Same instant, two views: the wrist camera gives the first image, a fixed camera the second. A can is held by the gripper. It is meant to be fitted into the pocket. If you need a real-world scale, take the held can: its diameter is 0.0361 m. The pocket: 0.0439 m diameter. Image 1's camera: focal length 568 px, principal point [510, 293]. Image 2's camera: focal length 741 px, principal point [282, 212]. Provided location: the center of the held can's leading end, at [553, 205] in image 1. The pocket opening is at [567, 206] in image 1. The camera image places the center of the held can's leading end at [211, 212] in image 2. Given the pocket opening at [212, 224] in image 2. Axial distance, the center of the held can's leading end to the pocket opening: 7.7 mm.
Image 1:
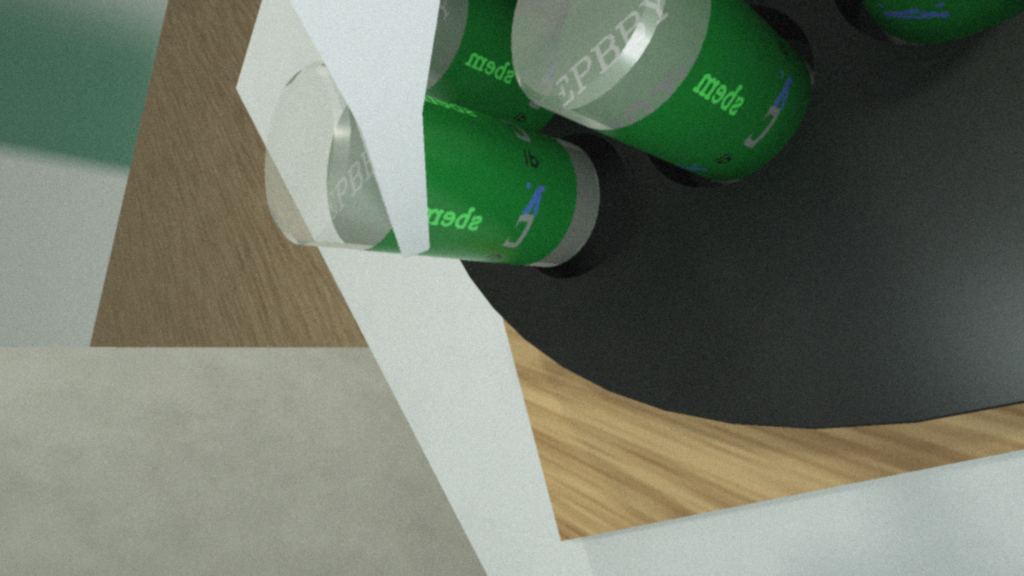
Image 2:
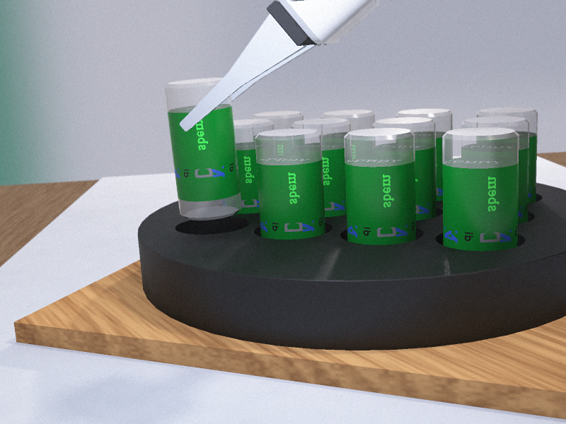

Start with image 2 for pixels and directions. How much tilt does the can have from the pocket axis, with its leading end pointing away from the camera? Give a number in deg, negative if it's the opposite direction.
1.4

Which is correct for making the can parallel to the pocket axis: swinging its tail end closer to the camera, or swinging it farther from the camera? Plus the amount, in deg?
farther, 1.4°

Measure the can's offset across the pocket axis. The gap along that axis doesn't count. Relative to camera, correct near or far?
Far

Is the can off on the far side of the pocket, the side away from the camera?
No

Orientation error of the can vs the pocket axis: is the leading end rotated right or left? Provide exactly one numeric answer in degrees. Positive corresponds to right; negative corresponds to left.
1.7

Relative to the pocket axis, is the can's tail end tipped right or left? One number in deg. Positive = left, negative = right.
1.7
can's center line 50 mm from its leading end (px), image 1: [408, 175]
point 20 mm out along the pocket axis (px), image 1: [520, 193]
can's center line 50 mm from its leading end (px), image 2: [201, 127]
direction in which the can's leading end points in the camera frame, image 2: [0.08, 0.97, 0.25]
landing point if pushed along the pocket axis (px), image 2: [212, 225]
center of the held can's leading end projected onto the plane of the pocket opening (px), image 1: [570, 209]

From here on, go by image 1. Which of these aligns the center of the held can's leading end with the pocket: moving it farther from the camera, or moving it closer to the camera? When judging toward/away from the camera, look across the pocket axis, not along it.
farther

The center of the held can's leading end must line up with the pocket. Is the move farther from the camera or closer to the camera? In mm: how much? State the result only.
farther, 1.6 mm
